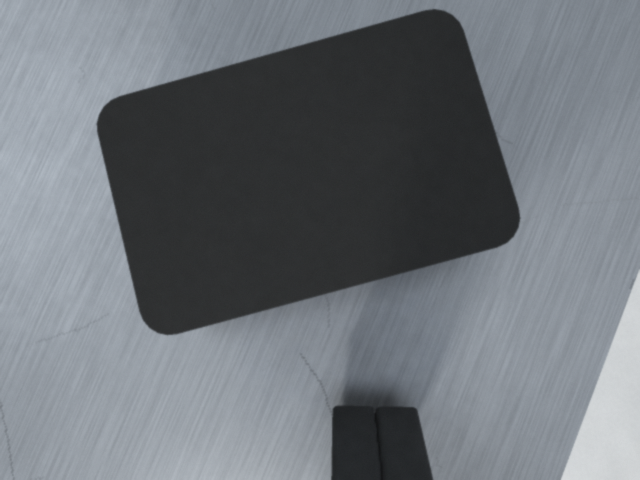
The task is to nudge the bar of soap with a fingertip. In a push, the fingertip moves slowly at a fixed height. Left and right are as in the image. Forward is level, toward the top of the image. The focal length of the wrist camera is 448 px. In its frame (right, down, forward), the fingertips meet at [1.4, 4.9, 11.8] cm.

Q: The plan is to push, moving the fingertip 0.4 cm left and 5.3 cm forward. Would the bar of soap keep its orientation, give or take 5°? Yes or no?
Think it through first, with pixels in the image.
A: The push goes from [373, 427] to [357, 226].
In the image, it goes mostly up.
The center of mass is at [306, 181].
The push's line passes right of the center of mass.
Pushing up, right of the center of mass, turns it counterclockwise.
Answer: No
